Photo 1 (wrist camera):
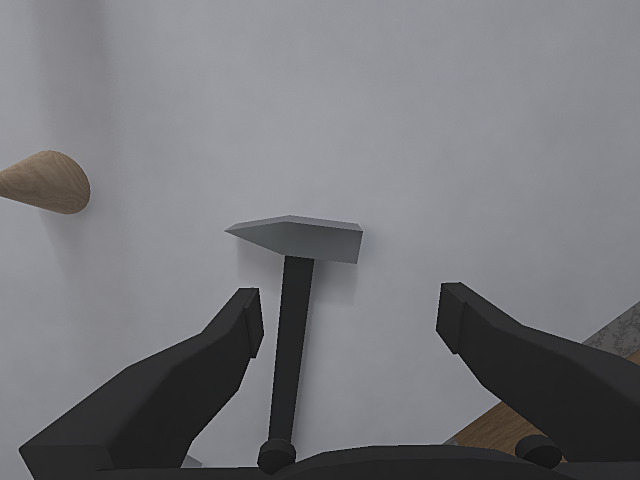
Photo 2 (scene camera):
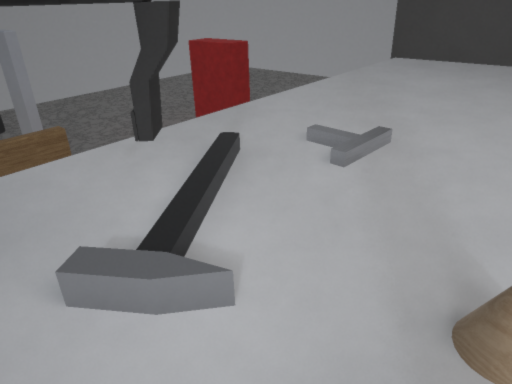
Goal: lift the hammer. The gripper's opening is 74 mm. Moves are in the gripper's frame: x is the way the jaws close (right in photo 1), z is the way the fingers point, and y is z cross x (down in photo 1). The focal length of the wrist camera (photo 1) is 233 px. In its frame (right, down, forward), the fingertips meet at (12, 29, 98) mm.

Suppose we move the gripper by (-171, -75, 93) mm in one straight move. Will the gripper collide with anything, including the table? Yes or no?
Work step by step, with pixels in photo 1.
Path of the gripper's tip: (349, 309) to (98, 152)
Height above the table: 97 mm to 4 mm
After 185 mm, a finger hits the wooden cone at (56, 181).
Answer: Yes
